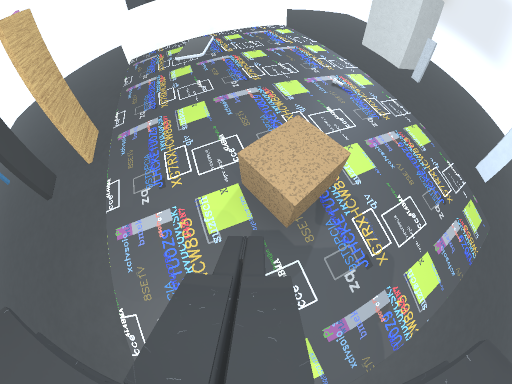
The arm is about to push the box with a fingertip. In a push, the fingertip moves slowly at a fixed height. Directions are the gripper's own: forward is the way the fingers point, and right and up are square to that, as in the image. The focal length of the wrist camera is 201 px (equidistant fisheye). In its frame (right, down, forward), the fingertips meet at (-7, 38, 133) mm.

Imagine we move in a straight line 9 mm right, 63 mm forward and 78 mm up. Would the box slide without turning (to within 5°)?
No

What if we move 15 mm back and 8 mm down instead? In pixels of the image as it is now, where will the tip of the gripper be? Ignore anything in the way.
(244, 269)

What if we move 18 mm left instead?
(220, 247)

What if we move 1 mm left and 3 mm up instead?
(243, 243)
